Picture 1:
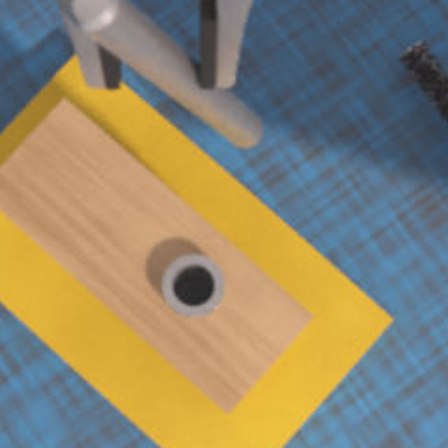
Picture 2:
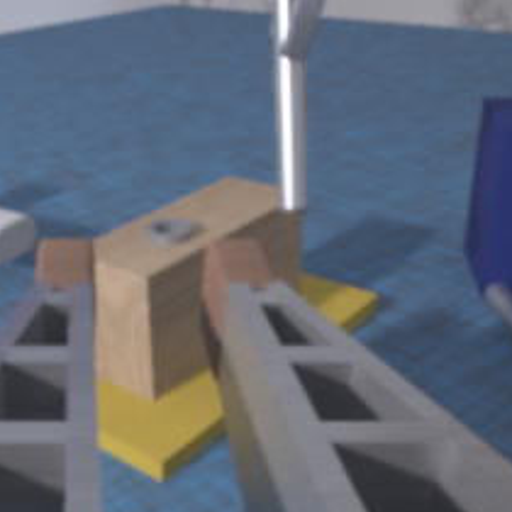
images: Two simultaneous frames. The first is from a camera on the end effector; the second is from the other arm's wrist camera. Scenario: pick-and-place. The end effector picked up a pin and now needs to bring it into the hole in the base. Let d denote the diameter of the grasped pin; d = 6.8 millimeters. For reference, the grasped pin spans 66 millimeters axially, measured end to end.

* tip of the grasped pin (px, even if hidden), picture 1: [247, 131]
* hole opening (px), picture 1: [193, 285]
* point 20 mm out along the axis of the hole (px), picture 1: [193, 274]
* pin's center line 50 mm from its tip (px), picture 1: [140, 43]
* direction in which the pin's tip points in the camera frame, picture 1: [0.34, 0.06, 0.94]
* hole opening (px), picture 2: [168, 227]
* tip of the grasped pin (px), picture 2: [293, 212]
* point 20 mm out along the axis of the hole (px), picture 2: [165, 148]
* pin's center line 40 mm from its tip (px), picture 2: [288, 32]
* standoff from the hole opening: 6.0 mm
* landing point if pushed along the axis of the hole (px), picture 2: [292, 236]
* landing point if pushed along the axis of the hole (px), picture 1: [246, 139]
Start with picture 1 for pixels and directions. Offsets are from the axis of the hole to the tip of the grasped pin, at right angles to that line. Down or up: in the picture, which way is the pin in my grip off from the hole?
up
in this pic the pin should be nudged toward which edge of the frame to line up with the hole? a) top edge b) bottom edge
b
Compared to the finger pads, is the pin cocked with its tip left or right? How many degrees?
right, 20 deg
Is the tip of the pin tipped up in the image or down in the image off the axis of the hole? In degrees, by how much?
0 deg
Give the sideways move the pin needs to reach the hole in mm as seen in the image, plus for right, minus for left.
-10.0 mm
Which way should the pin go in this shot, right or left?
It should go left.
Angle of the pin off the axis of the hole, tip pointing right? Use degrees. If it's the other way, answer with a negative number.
20
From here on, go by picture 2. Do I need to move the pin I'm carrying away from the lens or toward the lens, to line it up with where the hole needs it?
I need to move it away from the lens.
